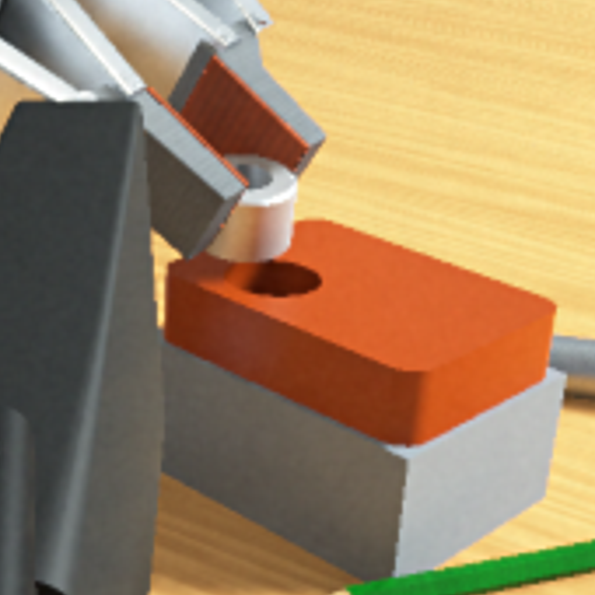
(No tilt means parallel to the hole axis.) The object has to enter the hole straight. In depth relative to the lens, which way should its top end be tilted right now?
Away from the lens
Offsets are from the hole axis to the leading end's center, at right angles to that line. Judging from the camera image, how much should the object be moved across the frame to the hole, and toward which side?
8.1 mm toward the right
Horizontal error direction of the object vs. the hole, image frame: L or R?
L
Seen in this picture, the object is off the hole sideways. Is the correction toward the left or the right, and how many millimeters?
Toward the right, 8.1 mm
